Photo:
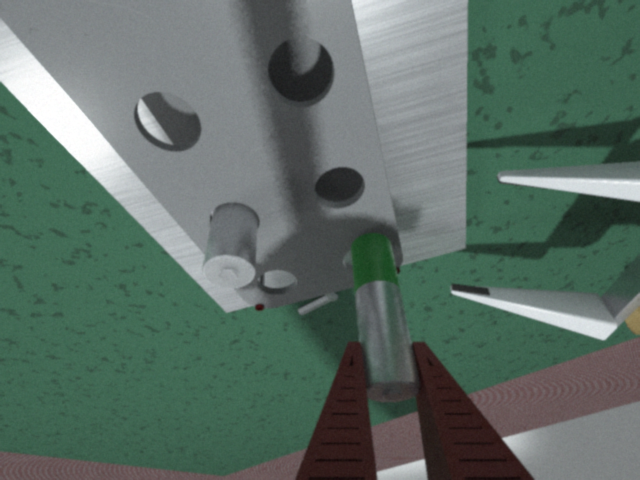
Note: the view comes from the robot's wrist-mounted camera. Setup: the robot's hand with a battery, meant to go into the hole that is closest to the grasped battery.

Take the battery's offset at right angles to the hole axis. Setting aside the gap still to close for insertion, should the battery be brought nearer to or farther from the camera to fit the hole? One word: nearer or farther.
farther
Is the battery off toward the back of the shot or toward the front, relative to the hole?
Toward the front
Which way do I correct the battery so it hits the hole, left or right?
left
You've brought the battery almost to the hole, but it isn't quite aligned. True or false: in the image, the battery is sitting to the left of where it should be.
False
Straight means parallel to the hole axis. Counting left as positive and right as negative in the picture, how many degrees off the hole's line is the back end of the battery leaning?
5°
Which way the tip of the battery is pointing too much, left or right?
It points too much to the right.
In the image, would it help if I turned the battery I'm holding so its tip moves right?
No
